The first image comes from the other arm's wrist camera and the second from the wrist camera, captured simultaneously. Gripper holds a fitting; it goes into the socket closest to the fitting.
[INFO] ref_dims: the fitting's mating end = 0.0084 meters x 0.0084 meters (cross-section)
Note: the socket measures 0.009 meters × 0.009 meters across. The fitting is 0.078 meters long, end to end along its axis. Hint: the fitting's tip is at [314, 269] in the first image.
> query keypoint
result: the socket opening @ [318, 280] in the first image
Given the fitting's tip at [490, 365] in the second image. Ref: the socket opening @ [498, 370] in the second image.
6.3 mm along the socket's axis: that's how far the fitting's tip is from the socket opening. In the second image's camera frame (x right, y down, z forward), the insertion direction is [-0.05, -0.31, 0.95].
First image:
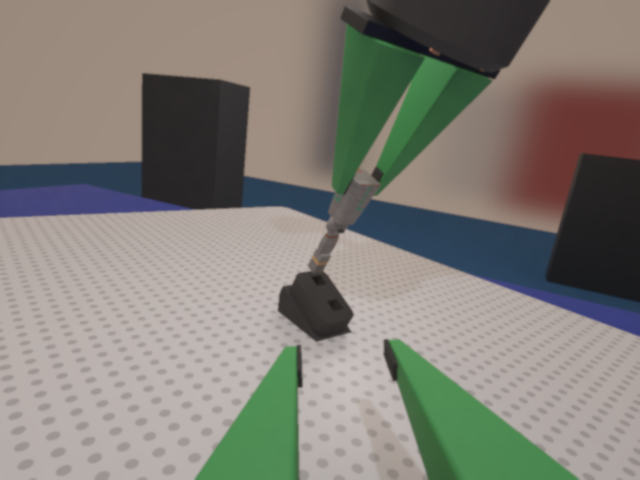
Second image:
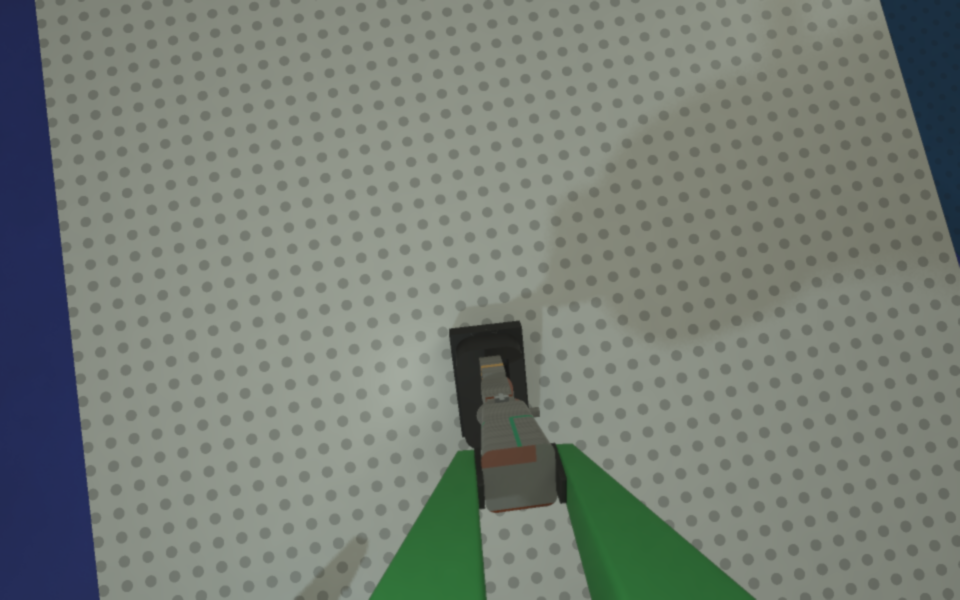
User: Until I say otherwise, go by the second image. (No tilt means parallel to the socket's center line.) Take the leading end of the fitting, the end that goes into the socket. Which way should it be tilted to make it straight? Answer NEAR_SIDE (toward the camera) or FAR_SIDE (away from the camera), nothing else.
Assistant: NEAR_SIDE
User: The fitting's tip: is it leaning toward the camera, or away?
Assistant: away
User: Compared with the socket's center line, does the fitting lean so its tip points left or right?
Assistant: left
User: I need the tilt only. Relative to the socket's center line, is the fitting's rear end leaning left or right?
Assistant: right
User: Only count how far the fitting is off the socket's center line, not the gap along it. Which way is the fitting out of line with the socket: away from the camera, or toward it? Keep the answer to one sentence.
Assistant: It is out of line toward the camera.
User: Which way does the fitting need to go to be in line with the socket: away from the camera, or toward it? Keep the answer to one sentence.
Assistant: It needs to go away from the camera.
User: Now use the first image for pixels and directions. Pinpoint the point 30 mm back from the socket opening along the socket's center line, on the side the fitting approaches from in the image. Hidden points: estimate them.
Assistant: [335, 249]
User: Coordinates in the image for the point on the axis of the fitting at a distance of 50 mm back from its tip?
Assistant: [343, 213]
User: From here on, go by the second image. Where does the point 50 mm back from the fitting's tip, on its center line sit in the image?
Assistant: [506, 427]
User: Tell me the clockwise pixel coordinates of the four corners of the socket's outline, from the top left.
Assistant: [486, 361], [508, 358], [510, 378], [488, 381]
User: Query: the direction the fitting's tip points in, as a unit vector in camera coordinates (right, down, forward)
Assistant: [-0.08, -0.28, 0.96]
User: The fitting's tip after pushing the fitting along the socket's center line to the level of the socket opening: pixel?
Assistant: [489, 359]
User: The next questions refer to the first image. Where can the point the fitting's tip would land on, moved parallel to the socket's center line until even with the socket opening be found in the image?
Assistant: [311, 275]
